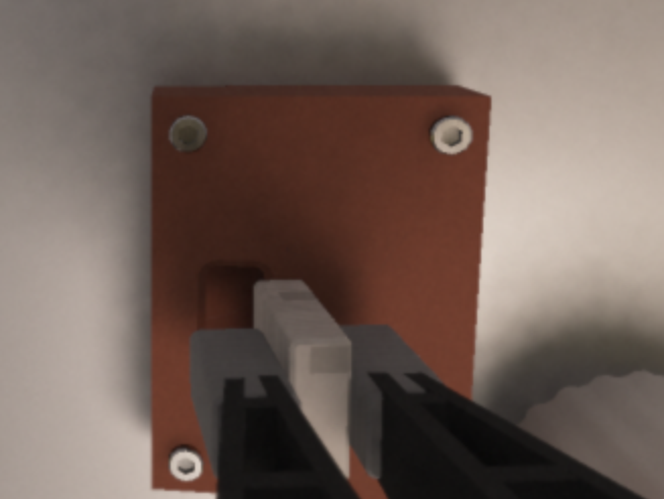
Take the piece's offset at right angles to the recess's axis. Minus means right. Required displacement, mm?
6.1 mm
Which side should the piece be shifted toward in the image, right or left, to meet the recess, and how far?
Left, 6.1 mm
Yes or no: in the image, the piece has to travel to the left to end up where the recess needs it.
Yes
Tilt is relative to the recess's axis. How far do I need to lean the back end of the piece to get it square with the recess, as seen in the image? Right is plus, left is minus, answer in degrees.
-7°
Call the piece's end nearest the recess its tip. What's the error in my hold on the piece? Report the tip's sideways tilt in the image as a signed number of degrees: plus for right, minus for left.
-7°
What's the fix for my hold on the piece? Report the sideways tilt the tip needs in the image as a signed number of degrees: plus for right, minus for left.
7°
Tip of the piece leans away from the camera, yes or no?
No
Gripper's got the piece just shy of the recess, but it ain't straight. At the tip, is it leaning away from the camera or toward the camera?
Toward
